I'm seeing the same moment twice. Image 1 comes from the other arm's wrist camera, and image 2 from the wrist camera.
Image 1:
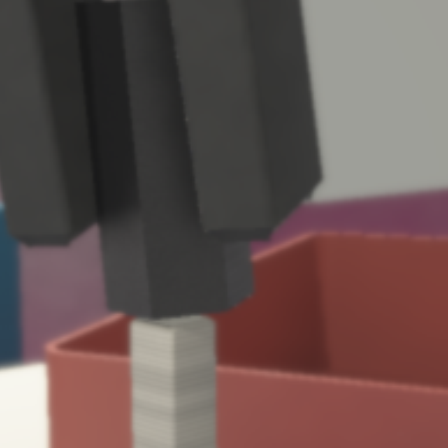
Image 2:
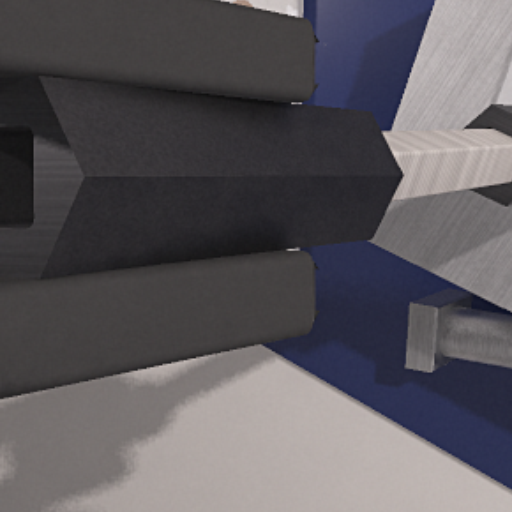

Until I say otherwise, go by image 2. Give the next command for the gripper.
Tilt the grasped hex adapter's back end 4° down in the image, pivoting on its leading end. Twist it 24° clockwise, as seen from its back end. Shift the grasped hex adapter 1 mm up in the image and 1 mm farther from the camera. Then guide it straight on.
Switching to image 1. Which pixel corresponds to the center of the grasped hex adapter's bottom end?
(181, 303)
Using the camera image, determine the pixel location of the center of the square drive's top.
(172, 317)
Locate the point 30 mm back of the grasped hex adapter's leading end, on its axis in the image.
(152, 9)
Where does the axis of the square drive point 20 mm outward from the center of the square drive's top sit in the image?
(169, 122)
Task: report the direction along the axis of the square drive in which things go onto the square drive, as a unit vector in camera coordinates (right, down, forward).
[0.03, 0.99, 0.14]
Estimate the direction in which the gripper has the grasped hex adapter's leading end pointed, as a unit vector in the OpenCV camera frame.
[0.11, 0.98, 0.15]
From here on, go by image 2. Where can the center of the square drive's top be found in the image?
(340, 170)
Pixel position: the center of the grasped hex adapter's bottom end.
(342, 175)
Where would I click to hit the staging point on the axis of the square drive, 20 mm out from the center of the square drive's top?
(170, 186)
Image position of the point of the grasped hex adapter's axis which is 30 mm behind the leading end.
(20, 177)
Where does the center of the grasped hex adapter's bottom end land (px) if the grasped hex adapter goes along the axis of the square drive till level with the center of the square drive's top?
(350, 174)
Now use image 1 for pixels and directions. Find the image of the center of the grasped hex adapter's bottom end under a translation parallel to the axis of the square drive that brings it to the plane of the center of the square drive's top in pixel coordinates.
(181, 315)
